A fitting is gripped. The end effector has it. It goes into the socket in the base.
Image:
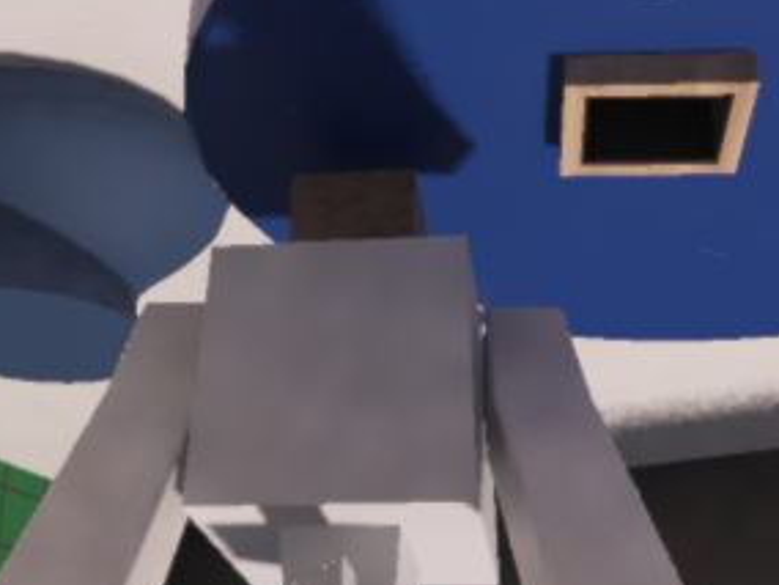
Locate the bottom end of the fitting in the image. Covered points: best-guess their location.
[361, 198]

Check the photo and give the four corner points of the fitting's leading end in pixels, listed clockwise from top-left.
[295, 174], [412, 169], [424, 221], [315, 226]

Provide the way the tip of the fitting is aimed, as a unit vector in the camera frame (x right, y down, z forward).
[0.02, -0.92, 0.39]

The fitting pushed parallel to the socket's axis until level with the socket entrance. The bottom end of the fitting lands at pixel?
[362, 193]

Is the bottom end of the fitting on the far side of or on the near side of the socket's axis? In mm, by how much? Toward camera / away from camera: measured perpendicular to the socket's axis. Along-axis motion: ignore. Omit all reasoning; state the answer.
14.3 mm to the far side

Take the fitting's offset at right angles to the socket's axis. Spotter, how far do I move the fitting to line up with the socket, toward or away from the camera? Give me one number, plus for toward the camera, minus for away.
+14.3 mm

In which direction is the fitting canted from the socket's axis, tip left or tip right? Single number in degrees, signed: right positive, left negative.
-1.0

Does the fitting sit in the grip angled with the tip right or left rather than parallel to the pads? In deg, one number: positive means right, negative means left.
0.0

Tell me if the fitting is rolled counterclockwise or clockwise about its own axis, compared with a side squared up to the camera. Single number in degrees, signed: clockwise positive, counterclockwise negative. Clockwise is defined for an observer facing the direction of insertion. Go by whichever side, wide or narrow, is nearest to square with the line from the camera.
-8.5

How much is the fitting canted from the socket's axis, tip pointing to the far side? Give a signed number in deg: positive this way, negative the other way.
0.1

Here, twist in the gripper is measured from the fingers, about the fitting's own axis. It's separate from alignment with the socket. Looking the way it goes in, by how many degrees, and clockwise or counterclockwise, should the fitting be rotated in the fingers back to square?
It should be rotated 7.3° clockwise back to square.

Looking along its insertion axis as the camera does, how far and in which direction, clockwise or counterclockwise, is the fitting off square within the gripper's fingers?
It's 7.3° counterclockwise off square in the fingers.
